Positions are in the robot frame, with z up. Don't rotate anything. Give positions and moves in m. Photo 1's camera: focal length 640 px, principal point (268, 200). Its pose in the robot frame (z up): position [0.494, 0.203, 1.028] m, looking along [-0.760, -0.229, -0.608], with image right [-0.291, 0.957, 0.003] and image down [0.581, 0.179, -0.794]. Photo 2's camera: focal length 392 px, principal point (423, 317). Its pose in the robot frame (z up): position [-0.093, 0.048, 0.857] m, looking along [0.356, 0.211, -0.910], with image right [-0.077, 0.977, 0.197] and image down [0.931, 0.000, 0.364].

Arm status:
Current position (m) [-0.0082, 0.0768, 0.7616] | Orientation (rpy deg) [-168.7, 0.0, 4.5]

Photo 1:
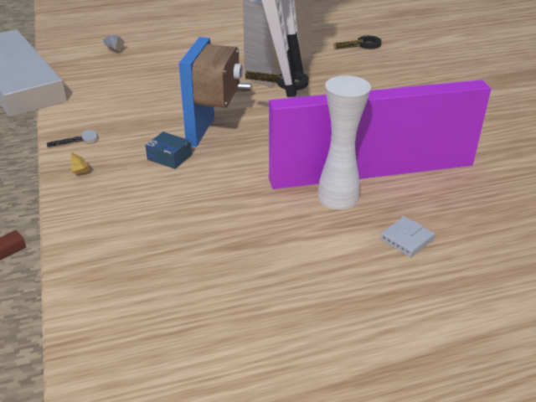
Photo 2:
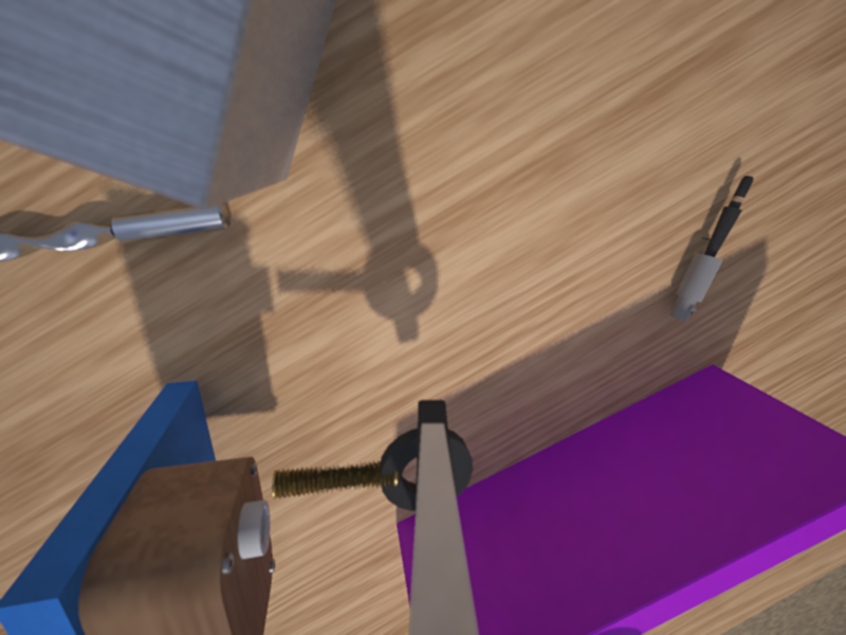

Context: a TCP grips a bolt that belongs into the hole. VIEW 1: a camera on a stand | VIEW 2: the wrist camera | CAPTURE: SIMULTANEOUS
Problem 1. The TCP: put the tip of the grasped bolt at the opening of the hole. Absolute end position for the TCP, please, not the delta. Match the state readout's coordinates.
[0.0001, 0.0749, 0.7681]

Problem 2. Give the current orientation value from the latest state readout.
[-168.7, 0.0, 4.5]
